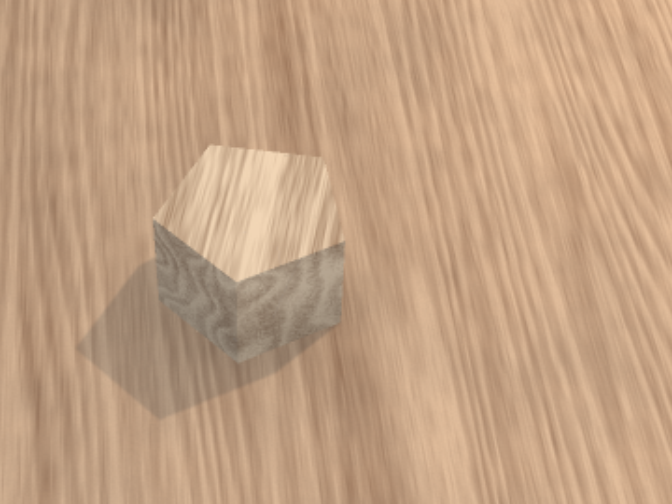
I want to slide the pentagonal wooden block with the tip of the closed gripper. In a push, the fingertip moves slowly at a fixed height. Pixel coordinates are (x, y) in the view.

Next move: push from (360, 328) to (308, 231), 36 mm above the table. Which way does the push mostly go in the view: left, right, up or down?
up

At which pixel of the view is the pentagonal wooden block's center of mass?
(254, 249)

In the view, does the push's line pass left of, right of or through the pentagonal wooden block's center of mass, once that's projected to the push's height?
Right of it

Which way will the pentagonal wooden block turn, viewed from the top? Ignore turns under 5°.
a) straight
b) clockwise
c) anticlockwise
c
